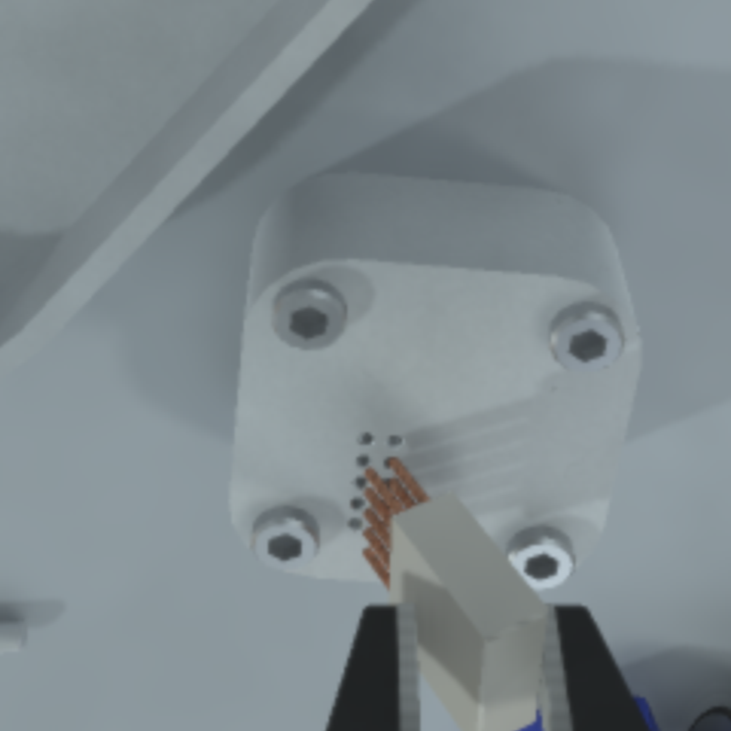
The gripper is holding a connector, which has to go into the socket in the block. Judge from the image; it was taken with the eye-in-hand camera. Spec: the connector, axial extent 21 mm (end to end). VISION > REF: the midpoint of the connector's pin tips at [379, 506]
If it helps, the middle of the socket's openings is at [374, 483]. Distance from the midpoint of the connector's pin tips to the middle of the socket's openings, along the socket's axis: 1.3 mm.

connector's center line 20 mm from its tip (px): [503, 670]
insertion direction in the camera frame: [0.00, -0.45, 0.89]
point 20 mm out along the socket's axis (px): [376, 660]
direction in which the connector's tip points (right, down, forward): [-0.49, -0.44, 0.75]
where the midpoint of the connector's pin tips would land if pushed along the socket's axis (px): [379, 496]
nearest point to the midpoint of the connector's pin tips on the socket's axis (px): [374, 494]
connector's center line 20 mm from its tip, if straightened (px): [382, 687]

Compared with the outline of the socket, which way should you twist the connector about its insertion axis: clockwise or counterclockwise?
Twist it clockwise.

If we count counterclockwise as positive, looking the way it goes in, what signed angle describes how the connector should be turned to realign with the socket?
-6°

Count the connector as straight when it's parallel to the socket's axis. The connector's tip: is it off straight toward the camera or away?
Toward, by 4°.

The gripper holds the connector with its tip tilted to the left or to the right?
The tip is tilted to the left.

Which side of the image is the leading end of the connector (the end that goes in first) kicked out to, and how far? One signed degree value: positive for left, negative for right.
30°

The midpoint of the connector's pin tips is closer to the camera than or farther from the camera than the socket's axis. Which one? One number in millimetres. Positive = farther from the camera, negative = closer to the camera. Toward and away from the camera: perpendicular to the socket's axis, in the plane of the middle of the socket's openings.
2

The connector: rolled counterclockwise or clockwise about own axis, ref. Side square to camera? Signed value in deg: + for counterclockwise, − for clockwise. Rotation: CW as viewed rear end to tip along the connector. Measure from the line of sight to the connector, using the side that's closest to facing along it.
-26
